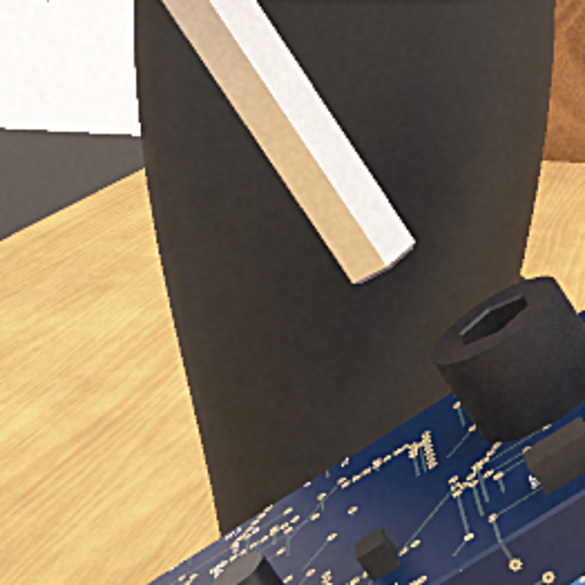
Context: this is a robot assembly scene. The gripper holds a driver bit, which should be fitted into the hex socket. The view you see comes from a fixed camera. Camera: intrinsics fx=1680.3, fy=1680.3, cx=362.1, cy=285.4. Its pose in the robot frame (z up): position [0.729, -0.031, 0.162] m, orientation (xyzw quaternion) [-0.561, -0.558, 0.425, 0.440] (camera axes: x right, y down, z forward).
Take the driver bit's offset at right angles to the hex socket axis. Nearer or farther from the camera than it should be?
nearer
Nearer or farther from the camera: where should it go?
farther
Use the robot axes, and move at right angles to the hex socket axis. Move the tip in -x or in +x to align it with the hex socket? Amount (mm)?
-x, 20.3 mm
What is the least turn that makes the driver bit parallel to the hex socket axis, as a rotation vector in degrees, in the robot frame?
[0, 0, 0]
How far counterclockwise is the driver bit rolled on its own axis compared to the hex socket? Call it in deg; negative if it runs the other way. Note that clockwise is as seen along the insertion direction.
6
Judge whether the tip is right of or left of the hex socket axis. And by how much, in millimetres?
Left, 6.7 mm
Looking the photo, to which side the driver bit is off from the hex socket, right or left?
Left
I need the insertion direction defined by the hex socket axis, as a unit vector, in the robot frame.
[-0.02, 0.56, -0.83]
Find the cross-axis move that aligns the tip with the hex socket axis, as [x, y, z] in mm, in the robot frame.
[-20.3, 3.9, 3.0]
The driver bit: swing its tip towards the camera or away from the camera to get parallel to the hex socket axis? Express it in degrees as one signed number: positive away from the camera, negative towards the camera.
0
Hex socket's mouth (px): [493, 319]
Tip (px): [383, 262]
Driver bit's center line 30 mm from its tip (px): [223, 22]
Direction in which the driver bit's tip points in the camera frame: [0.54, 0.81, 0.23]
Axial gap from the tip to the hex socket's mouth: 17.9 mm
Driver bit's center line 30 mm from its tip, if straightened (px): [223, 22]
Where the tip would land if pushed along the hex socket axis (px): [473, 396]
